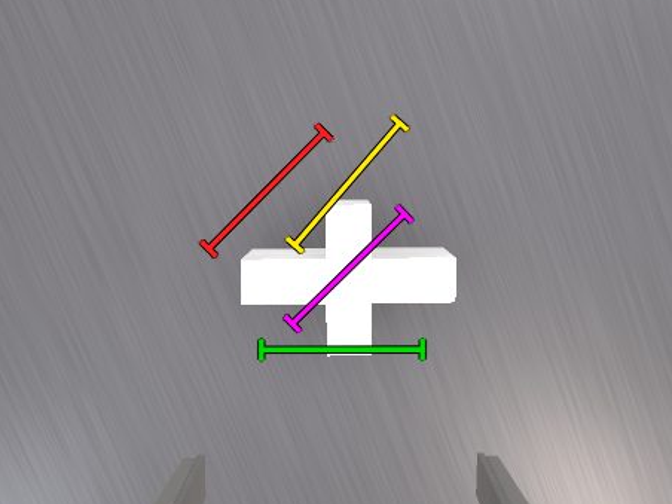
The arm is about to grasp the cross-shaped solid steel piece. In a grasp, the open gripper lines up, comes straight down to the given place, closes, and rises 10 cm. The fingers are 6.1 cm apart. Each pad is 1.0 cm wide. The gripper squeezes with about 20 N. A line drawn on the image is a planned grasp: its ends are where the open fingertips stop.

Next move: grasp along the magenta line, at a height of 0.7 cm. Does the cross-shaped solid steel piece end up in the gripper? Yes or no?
Yes
